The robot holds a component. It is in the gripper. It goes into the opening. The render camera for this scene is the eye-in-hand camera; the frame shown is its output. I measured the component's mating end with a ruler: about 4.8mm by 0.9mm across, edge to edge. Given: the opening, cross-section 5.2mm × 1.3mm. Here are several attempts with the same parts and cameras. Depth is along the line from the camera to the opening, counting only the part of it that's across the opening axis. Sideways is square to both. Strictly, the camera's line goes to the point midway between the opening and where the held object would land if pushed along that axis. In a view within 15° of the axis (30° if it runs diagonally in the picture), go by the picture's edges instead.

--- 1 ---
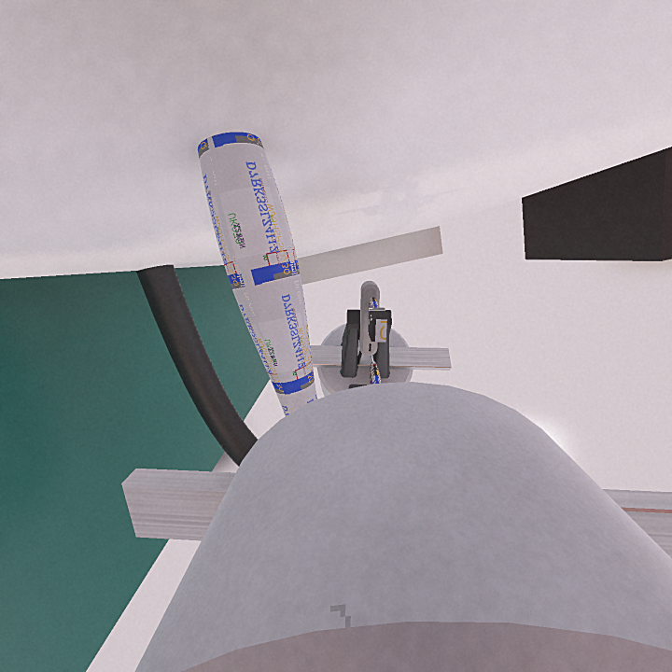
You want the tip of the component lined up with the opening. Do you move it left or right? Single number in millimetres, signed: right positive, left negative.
0
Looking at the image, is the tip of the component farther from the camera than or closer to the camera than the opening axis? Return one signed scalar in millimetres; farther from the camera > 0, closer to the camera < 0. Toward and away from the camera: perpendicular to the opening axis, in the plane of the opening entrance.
0
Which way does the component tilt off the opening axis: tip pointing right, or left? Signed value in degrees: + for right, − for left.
0
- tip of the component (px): (371, 358)
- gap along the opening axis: 18 mm

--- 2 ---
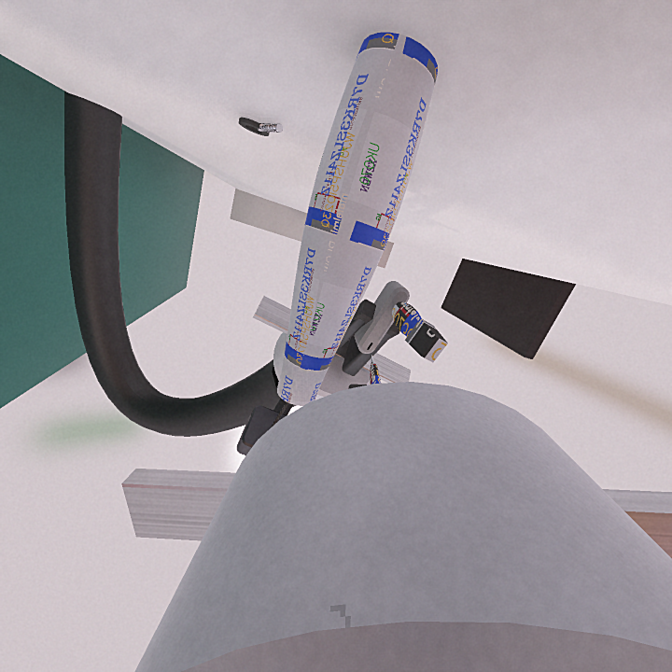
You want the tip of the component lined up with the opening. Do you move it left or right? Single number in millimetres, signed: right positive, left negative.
2
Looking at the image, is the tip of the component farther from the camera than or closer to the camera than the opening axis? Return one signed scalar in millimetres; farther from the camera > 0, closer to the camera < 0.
2
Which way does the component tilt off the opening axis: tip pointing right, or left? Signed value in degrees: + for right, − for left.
6
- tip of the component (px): (371, 358)
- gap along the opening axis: 10 mm

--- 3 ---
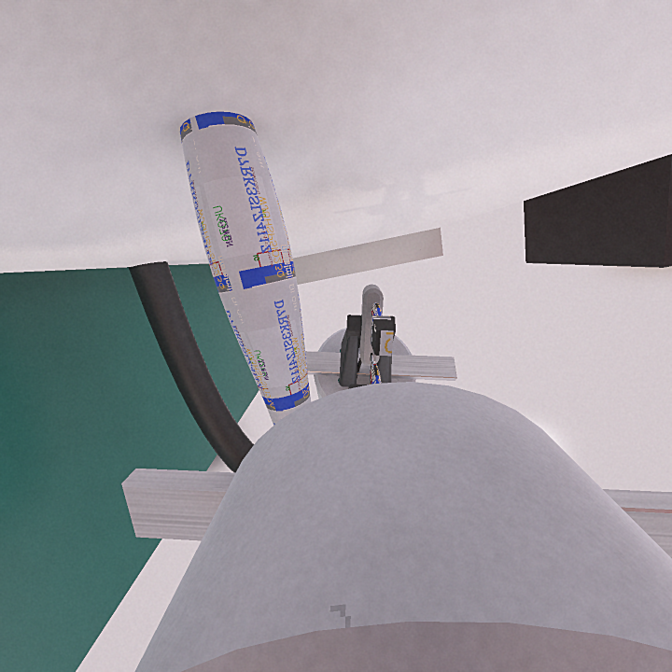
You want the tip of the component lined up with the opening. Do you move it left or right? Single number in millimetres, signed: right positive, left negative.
0
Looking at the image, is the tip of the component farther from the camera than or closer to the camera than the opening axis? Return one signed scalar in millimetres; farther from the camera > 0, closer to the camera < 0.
0
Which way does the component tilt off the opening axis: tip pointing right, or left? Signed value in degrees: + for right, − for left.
0
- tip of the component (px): (371, 358)
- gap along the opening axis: 3 mm

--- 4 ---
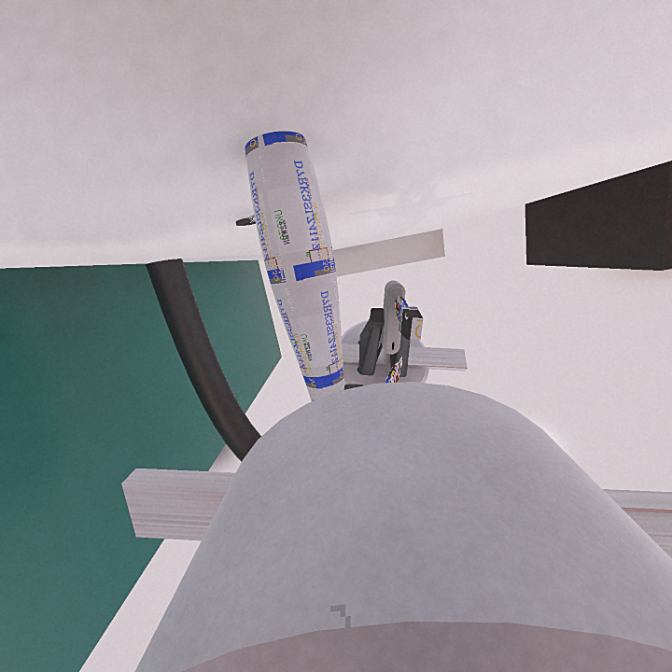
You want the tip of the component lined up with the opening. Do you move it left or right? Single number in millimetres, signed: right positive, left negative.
-1
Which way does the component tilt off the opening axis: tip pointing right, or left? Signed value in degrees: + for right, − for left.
16
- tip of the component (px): (401, 361)
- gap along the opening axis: 25 mm

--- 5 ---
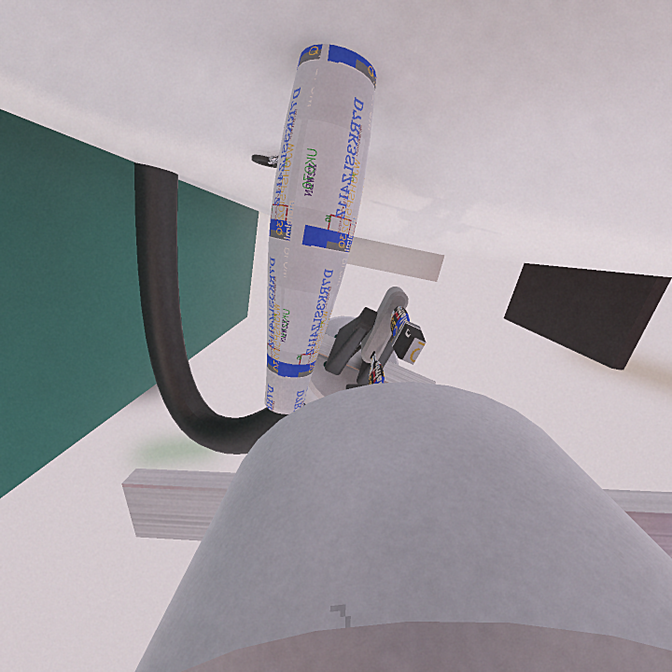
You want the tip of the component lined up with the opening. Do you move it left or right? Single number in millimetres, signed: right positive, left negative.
0
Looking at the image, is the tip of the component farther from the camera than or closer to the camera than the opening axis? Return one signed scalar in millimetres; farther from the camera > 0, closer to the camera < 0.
0
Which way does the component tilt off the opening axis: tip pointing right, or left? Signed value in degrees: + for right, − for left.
0
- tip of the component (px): (373, 357)
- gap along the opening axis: 3 mm

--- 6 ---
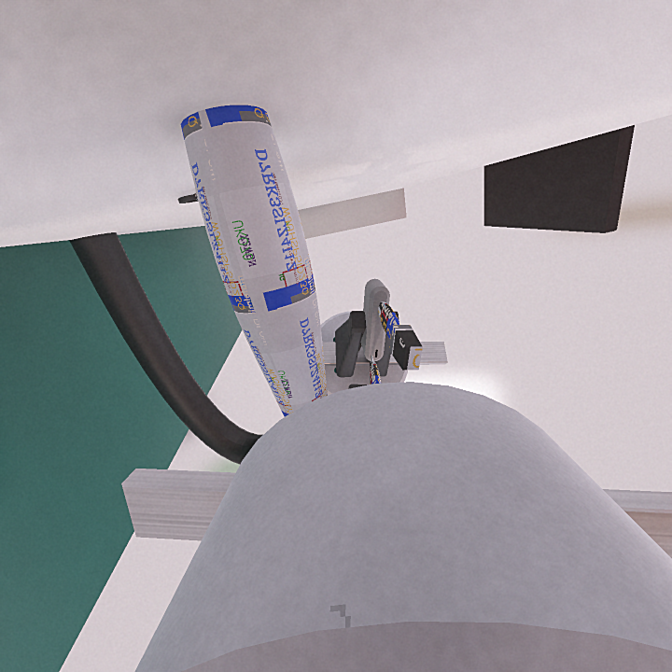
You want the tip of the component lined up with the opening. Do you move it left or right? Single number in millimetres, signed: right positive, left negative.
3
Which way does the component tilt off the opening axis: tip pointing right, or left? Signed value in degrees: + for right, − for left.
4
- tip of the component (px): (371, 358)
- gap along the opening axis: 4 mm

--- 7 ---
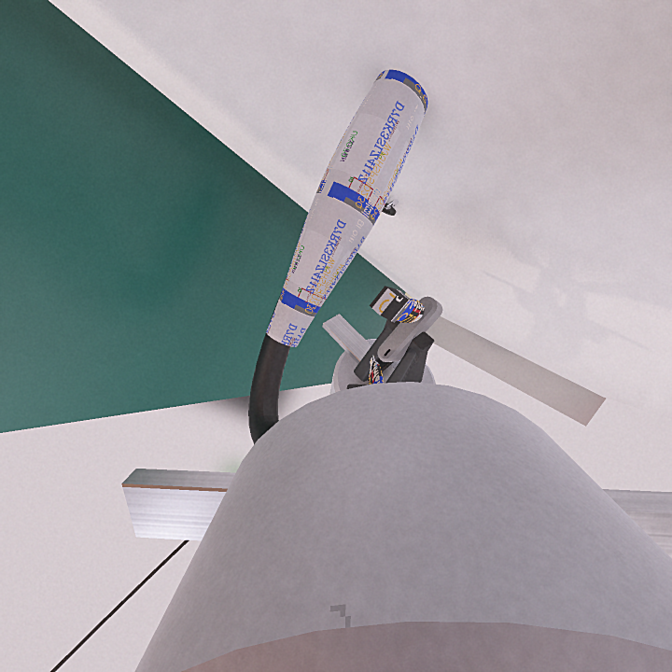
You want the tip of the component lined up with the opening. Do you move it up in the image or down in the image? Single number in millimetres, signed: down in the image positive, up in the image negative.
-3
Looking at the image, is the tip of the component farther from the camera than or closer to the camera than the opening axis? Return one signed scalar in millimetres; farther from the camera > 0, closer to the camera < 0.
6
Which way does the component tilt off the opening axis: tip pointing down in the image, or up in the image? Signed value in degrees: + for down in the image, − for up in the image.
-22
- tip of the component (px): (371, 358)
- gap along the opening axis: 7 mm

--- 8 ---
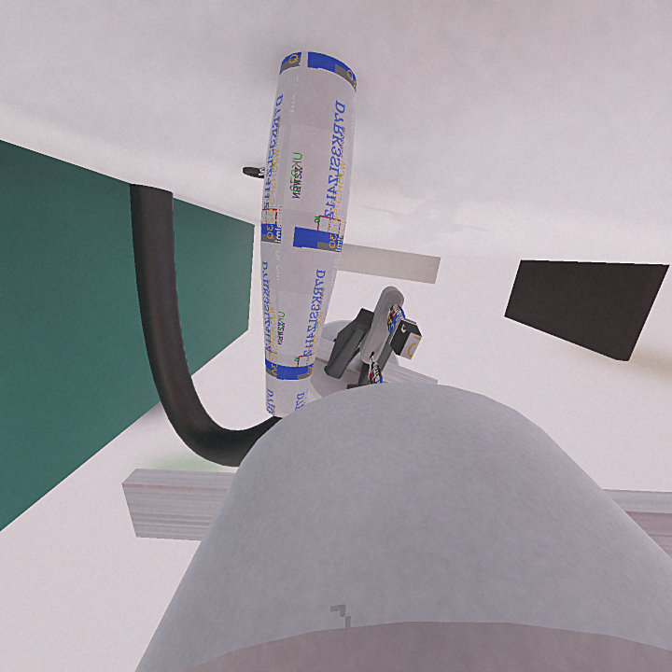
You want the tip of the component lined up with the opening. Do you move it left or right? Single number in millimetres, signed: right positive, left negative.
1
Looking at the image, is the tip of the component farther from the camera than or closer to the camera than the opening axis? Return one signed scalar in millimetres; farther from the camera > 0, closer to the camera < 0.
1
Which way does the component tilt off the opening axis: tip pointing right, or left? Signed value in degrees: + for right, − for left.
-1
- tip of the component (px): (370, 359)
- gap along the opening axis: 3 mm
